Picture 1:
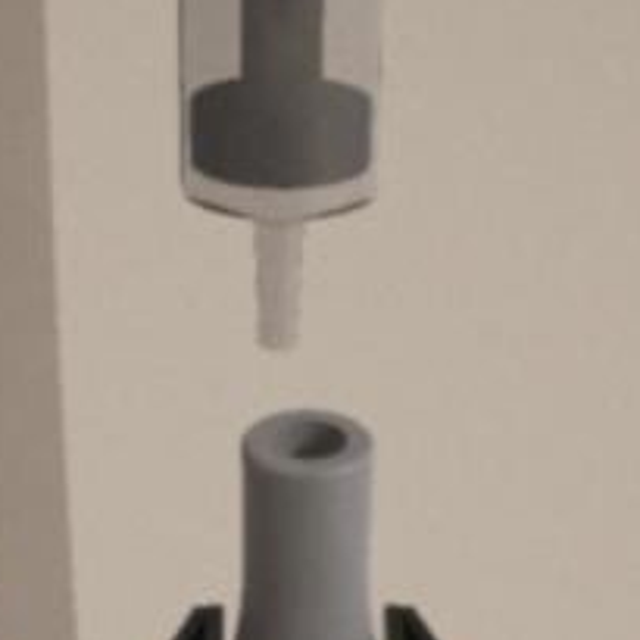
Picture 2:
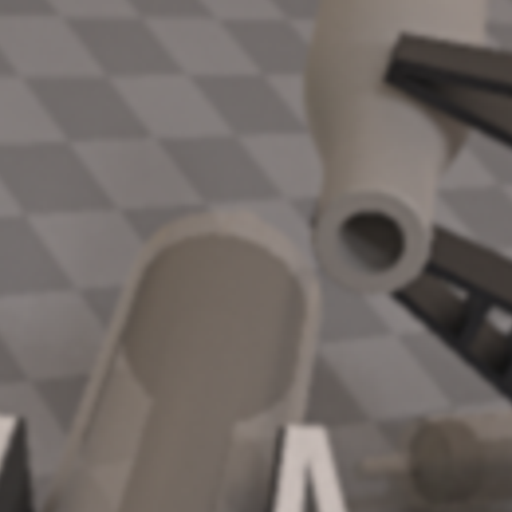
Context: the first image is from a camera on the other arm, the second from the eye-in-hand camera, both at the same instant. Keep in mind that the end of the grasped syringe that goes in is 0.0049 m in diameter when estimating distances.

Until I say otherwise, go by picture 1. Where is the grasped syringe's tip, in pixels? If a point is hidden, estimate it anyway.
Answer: (278, 342)
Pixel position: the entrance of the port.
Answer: (308, 439)
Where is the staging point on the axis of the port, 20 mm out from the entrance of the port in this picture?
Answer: (311, 240)
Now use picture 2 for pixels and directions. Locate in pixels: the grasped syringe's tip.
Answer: (244, 228)
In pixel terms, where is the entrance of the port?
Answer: (370, 242)
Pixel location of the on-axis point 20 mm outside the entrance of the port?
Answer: (357, 333)
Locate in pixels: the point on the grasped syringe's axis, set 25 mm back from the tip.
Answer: (213, 343)
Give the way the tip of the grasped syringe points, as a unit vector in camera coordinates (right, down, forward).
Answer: [0.09, -0.58, 0.81]
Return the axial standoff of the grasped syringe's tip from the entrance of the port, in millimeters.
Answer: 3.7 mm
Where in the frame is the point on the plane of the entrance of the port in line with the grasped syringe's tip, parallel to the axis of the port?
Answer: (248, 213)
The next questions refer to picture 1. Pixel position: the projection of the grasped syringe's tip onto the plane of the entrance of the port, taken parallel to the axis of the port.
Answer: (277, 375)
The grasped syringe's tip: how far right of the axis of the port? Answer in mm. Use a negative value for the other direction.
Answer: -3.0
